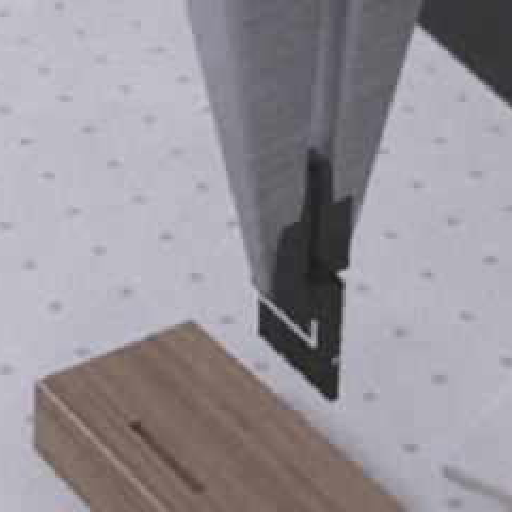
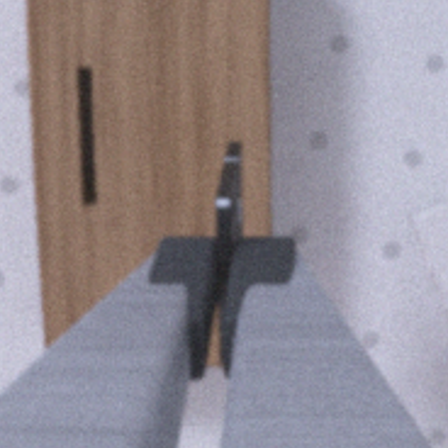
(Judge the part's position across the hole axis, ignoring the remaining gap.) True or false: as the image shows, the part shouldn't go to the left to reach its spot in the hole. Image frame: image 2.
False

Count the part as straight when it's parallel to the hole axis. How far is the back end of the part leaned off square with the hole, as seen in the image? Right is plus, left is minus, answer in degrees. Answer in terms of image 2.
-7°

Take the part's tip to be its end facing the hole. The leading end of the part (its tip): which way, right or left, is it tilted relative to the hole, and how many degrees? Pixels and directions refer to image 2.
Right, 7°

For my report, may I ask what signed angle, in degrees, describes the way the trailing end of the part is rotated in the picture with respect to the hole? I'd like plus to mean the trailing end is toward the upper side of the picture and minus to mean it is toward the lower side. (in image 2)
-4°

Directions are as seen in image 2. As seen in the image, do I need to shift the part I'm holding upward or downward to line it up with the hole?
upward
